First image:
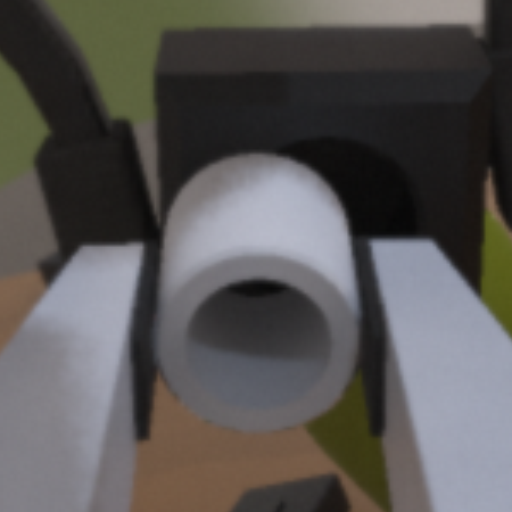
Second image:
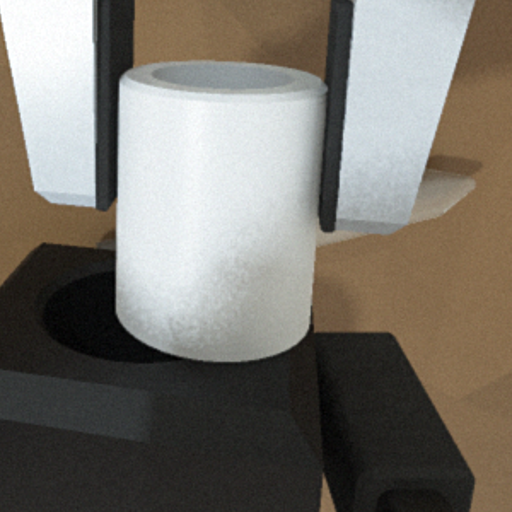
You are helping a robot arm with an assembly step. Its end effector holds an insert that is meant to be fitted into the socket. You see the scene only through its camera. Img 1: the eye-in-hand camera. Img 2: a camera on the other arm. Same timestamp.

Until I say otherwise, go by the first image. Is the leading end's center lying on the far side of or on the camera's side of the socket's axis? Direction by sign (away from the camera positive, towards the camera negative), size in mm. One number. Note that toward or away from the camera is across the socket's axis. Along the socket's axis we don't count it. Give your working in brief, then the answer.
The first image: leading end at (256, 239), socket at (325, 232)
The second image: leading end at (211, 307), socket at (139, 303)
Let g be the gap along the axis, d the offset away from the first image's camera, and s the offset to the right in the first image
s ≈ -6.3 mm
In the first image it looks -0.1 mm out along the axis: 0.4 g + 0.91 d + 0.06 s = -0.1
In the second image it looks -0.2 mm out along the axis: 0.88 g + 0.47 d + 0.06 s = -0.2
Solving: g = 0.1 mm, d = 0.3 mm
Final answer: 0.3
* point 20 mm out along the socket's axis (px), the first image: (338, 333)
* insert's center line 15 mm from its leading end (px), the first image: (257, 313)
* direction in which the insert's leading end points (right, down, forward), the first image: [-0.01, -0.40, 0.92]
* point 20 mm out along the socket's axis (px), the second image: (144, 80)
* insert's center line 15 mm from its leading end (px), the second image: (219, 141)
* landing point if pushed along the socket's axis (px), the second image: (211, 308)
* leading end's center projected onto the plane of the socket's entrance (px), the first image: (256, 239)
